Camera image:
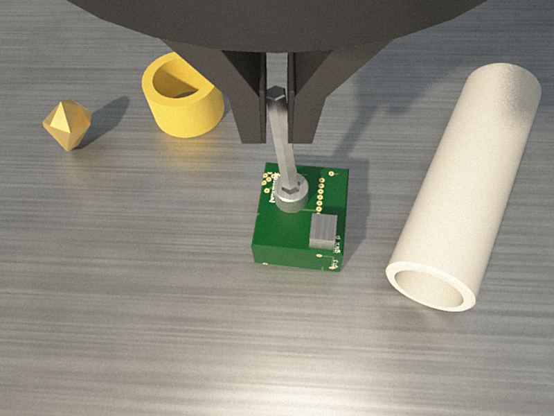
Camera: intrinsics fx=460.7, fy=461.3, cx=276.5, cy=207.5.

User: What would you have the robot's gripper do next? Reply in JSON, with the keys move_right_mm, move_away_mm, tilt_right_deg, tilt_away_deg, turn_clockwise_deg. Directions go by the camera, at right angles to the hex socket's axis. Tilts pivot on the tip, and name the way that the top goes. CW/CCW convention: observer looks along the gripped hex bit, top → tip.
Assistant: {"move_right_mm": 0.2, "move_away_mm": -0.1, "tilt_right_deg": 4, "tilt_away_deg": -5, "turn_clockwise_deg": 8}

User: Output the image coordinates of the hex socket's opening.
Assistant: (291, 186)

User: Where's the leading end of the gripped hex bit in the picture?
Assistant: (290, 183)

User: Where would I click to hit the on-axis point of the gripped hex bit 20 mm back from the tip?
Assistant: (283, 141)

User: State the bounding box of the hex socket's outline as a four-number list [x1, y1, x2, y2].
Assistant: [281, 178, 300, 194]

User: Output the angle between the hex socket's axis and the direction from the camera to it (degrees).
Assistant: 32

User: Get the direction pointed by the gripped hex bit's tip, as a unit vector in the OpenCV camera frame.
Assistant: [0.12, 0.56, 0.82]

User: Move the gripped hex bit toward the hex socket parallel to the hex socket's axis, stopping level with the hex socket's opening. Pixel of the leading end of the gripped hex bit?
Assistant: (290, 186)
